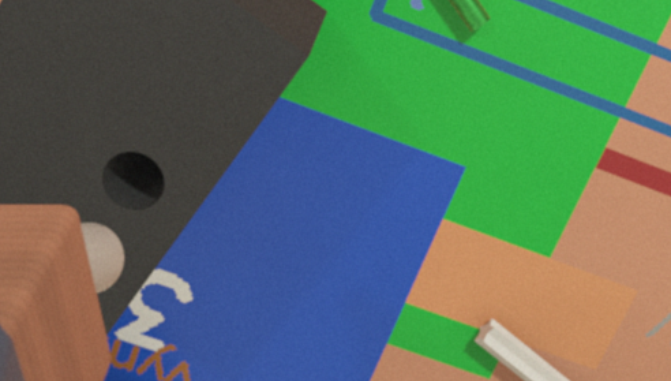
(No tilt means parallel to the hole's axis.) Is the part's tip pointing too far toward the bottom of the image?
Yes

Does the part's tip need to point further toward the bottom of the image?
No

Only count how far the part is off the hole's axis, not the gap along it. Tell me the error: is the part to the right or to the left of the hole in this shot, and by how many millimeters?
To the right, 3.0 millimeters

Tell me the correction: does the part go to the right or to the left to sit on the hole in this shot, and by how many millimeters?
To the left, 3.0 millimeters

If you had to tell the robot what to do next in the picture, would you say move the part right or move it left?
I'd say move it left.
